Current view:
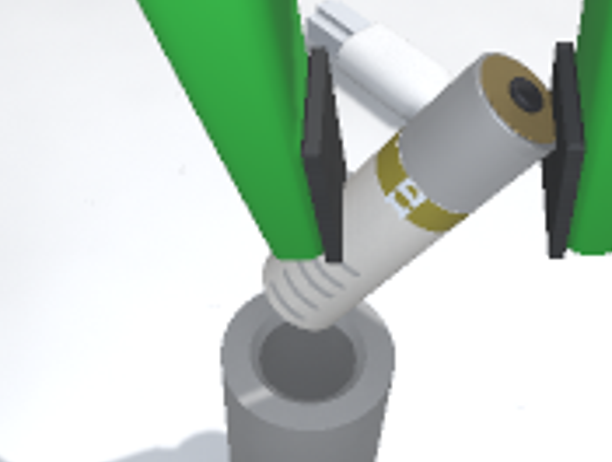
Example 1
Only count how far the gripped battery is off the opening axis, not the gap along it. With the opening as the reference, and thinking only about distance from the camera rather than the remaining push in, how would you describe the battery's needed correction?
Closer to the camera
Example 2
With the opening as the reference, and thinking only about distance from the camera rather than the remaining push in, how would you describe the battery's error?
Further from the camera than the target
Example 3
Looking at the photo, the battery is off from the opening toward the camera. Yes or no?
No
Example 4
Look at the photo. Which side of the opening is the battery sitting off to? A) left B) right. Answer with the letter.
A
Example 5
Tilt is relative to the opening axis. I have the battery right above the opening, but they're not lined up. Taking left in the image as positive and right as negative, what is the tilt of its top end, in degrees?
-29.5°
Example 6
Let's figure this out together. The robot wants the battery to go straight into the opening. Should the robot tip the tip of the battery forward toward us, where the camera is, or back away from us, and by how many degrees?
Forward toward us, 2.0 degrees.
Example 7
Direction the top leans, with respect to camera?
Toward the camera.
